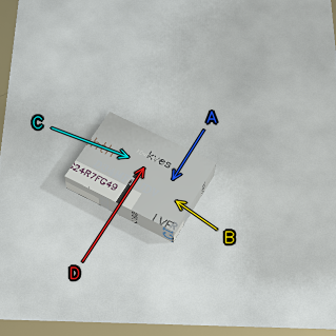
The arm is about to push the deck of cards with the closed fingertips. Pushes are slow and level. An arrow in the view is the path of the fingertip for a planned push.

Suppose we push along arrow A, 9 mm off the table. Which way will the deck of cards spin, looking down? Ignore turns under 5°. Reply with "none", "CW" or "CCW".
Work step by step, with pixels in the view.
The push goes from (203, 130) to (172, 179).
In the view, it goes mostly down.
The center of mass is at (140, 175).
The push's line passes right of the center of mass.
Pushing down, right of the center of mass, turns it clockwise.
Answer: CW
